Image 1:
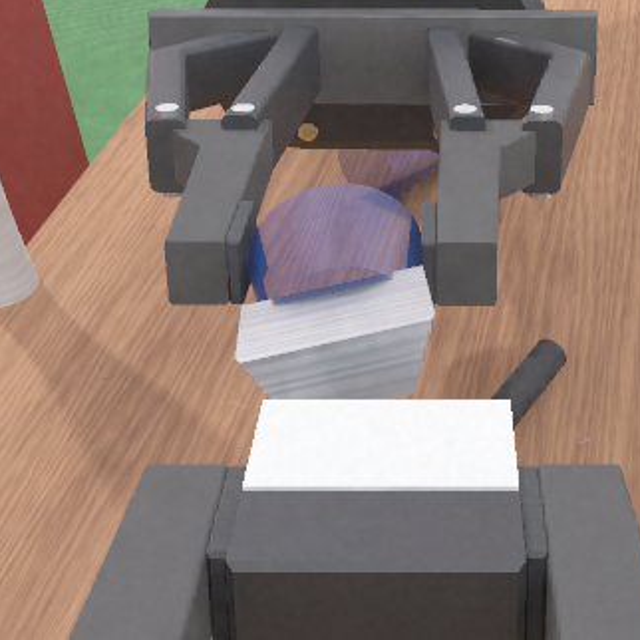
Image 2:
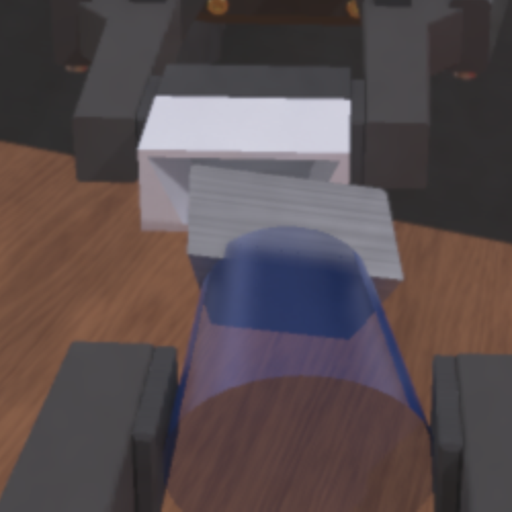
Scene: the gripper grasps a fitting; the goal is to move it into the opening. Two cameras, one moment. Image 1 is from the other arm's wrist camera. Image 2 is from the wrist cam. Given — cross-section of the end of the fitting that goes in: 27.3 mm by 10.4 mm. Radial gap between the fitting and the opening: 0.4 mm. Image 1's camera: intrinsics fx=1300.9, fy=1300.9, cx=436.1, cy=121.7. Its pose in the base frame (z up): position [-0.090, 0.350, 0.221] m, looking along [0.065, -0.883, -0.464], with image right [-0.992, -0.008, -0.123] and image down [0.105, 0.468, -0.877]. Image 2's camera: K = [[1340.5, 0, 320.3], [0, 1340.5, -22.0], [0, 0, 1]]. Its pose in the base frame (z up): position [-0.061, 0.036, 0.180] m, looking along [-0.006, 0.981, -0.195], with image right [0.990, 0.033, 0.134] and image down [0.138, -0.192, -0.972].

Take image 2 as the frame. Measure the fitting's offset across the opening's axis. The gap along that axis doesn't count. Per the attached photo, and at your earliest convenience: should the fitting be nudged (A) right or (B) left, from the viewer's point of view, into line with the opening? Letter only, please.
B
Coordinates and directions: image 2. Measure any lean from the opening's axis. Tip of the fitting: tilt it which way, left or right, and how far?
6° to the right
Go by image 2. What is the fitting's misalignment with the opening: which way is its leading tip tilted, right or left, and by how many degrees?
Left, 6 degrees
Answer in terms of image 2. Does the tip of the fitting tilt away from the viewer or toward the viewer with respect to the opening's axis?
toward
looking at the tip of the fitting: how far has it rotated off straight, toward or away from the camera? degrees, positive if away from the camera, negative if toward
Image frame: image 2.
-5°
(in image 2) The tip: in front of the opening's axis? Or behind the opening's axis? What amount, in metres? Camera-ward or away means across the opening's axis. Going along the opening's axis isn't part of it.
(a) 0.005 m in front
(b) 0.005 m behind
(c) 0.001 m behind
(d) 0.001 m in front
a
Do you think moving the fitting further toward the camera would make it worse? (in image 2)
Yes
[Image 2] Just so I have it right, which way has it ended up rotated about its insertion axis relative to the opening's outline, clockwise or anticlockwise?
Clockwise
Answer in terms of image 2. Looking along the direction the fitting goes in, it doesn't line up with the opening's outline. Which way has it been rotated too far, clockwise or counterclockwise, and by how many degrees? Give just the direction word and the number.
clockwise 11
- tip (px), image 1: (343,374)
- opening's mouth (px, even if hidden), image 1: (387,446)
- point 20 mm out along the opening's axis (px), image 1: (392,366)
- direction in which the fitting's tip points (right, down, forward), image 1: [0.10, 0.23, -0.97]
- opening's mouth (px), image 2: (244,192)
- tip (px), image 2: (281,206)
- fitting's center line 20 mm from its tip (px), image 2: (288,299)
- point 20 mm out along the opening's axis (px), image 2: (232,265)
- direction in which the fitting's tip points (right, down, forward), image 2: [-0.07, -0.43, 0.90]
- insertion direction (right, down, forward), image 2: [0.03, -0.34, 0.94]
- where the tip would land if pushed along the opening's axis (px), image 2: (285,168)
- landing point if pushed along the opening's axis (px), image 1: (338,419)
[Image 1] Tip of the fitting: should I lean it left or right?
Left.
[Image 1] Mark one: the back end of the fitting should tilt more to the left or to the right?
right
